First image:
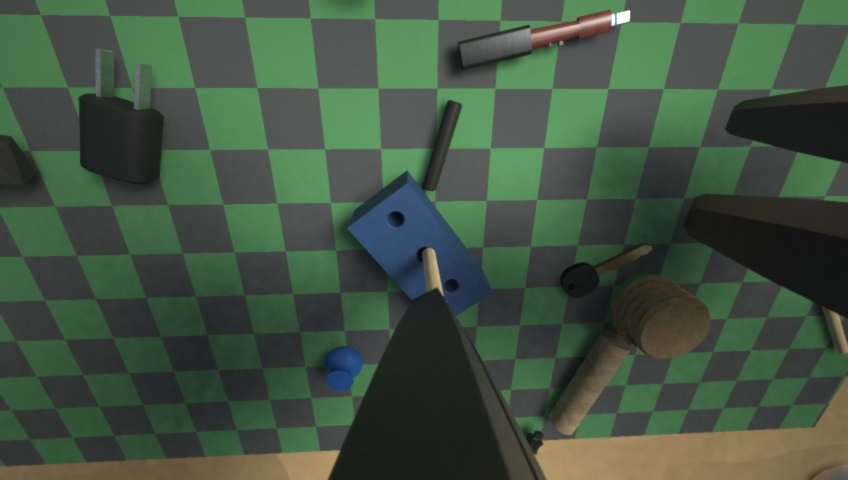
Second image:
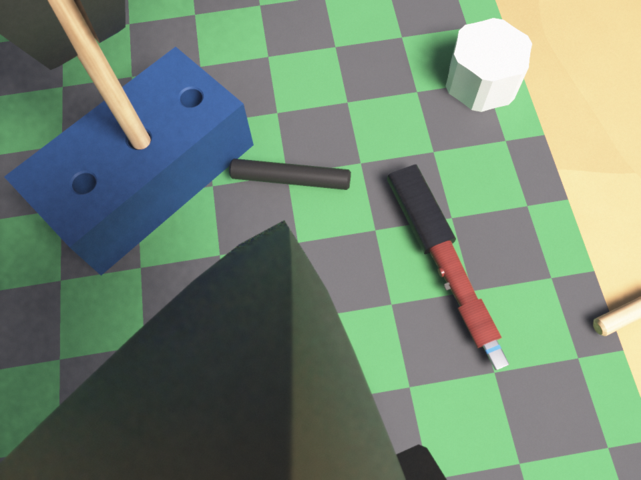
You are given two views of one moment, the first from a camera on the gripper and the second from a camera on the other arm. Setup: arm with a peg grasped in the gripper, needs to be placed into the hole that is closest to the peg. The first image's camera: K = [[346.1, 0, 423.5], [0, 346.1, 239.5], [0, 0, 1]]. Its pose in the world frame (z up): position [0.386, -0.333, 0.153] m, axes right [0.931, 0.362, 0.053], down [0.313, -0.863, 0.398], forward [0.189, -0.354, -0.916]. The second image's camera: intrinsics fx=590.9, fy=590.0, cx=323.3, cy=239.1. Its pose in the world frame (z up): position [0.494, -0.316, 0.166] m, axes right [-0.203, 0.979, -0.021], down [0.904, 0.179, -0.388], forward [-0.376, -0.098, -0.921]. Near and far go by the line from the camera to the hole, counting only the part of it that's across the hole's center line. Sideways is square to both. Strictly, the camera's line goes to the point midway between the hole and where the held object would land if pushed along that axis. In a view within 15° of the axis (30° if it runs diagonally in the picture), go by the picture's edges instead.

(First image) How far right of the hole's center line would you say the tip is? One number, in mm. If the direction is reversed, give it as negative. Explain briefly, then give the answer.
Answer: Tip at (428, 252), hole at (424, 254)
Gap along the axis ≈ 0.2 mm
Pushed straight in, it lands at (428, 252)
Its miss has a component of 4.2 px right
Scale that way ≈ 2.38 px/mm
Offset = 4.2 / 2.38 = 1.8 mm
Answer: 1.8
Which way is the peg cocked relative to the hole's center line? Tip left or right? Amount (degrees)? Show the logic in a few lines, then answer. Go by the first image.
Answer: Tip at (428, 252)
20 mm back along its center line: (432, 276)
If it were straight, that would be at (432, 276)
The difference has a component of 0.1 px right
At about 2.73 px/mm, that's 0.1 / 2.73 = 0.0 mm
Its rear end leans asin(0.0 / 20) = 0° that way
Answer: 0 deg
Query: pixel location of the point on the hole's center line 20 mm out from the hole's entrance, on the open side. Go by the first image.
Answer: (427, 278)
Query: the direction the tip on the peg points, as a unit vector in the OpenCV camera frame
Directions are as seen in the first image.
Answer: [-0.06, -0.41, 0.91]
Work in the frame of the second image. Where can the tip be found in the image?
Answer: (141, 142)
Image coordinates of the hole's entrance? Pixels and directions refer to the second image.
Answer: (138, 138)
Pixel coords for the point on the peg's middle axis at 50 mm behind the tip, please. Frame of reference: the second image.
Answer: (65, 13)
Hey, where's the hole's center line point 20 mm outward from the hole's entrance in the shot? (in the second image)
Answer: (114, 95)
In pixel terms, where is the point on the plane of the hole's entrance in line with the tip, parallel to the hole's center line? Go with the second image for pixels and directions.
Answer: (142, 143)
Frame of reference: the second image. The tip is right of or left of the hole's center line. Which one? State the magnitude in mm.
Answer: Right, 0.2 mm
